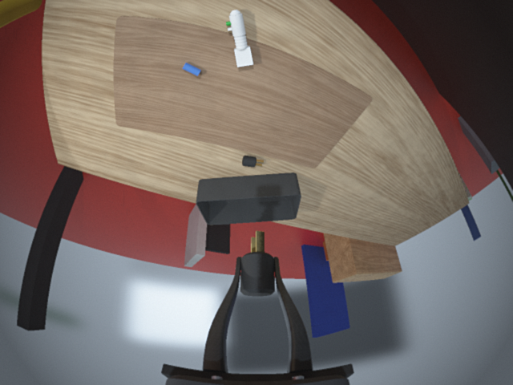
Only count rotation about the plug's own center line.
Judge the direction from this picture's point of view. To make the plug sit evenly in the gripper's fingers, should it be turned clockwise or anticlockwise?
anticlockwise
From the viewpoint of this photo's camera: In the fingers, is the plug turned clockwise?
yes
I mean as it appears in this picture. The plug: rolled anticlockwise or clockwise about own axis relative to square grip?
clockwise
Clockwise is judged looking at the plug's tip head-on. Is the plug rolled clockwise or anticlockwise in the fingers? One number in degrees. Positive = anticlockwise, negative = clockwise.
17
